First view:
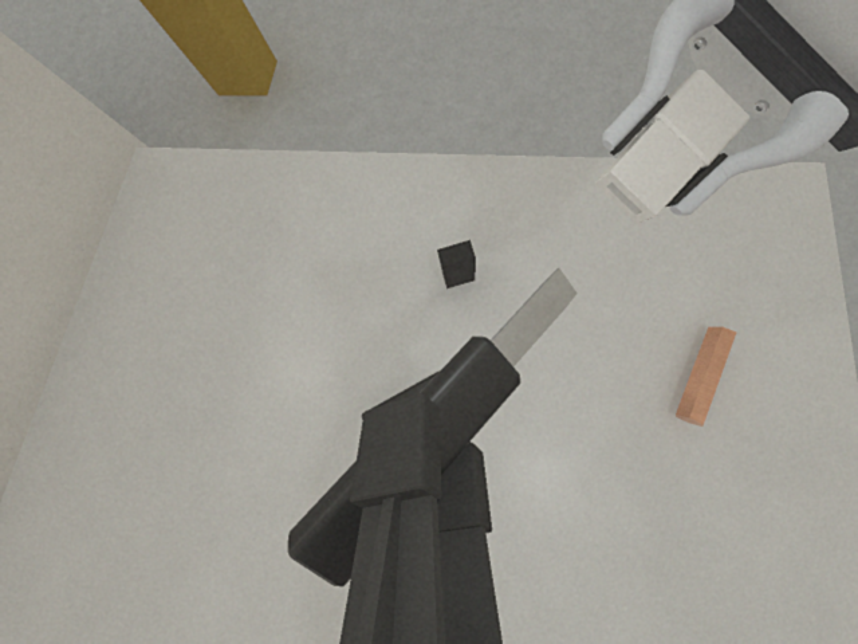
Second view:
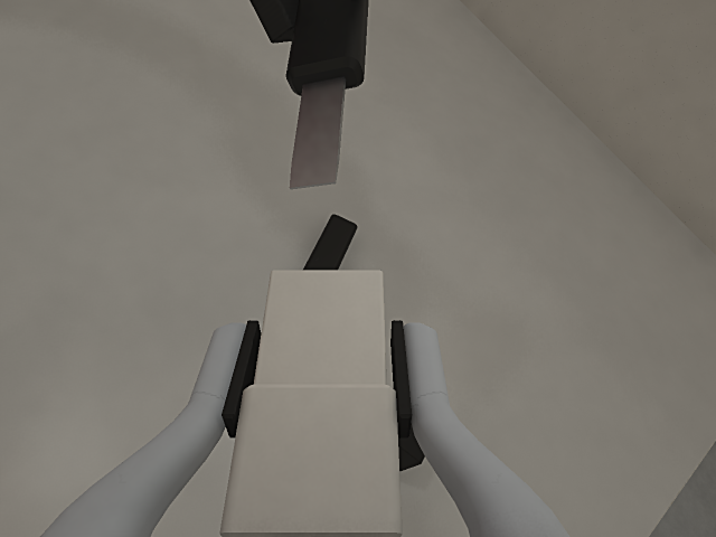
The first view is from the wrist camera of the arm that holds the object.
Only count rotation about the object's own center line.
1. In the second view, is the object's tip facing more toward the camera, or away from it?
Toward
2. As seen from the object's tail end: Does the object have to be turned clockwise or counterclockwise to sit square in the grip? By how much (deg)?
Clockwise, 22°
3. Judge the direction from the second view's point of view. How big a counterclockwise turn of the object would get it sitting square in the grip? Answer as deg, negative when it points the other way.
22
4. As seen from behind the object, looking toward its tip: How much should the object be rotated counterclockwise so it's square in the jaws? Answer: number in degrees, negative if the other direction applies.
-22
